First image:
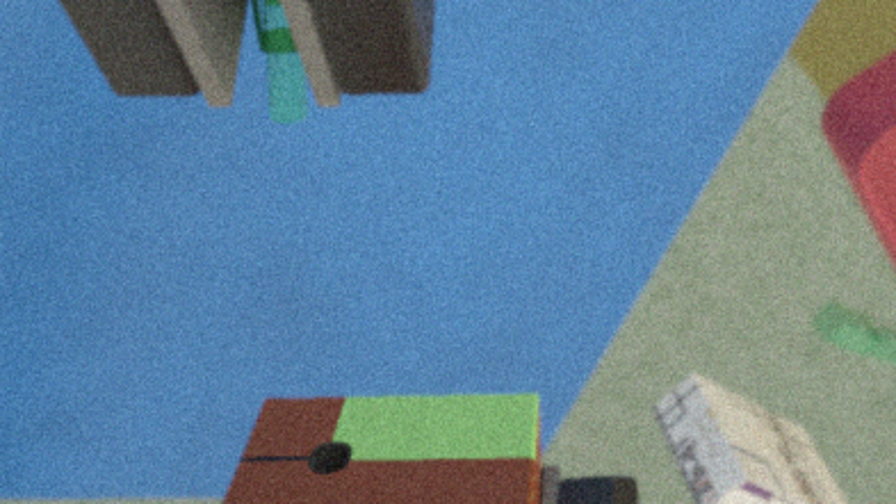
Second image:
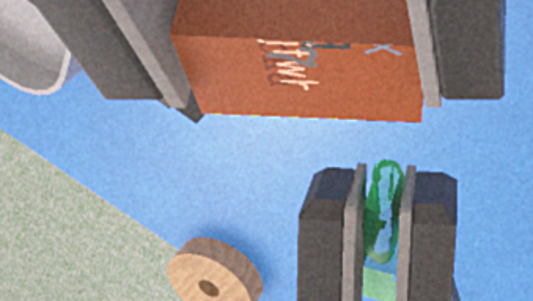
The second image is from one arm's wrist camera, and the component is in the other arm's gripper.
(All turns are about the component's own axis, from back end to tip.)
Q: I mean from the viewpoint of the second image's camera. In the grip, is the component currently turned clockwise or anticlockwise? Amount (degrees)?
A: clockwise, 12.0 deg
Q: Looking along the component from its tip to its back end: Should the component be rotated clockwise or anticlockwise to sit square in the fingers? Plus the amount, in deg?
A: anticlockwise, 12.0 deg
